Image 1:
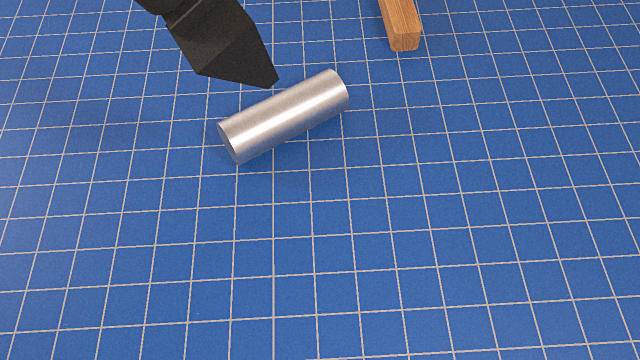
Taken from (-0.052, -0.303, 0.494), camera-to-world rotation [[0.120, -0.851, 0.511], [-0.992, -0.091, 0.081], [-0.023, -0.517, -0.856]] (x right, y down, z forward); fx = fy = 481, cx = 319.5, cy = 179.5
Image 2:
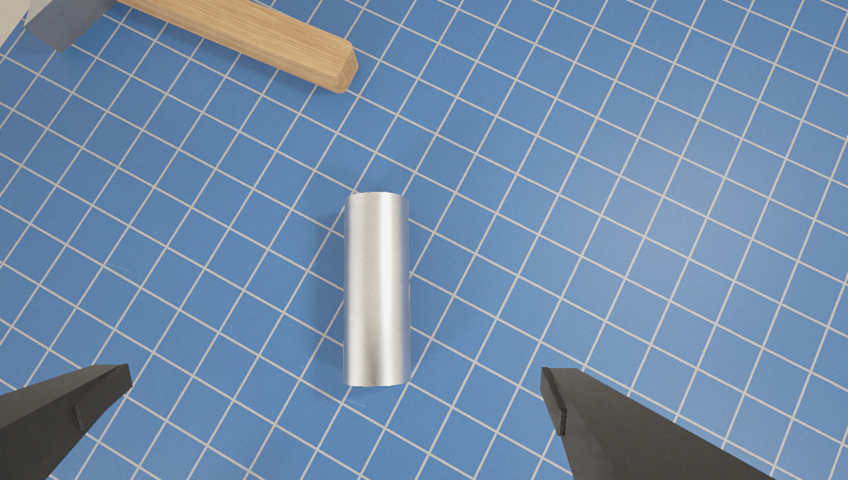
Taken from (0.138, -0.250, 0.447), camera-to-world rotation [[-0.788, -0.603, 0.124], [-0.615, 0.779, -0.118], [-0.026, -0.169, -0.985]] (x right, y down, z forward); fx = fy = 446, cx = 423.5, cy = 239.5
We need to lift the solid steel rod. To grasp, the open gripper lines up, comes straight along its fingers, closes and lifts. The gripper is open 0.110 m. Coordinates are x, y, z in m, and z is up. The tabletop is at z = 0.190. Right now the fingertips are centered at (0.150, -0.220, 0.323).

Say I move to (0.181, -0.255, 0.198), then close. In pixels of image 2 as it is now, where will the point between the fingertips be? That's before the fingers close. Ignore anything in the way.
(381, 261)

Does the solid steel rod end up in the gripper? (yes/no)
yes

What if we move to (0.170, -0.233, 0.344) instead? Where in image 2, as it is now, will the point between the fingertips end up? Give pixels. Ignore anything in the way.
(282, 289)

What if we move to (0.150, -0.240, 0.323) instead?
(378, 318)

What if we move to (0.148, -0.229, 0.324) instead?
(359, 357)
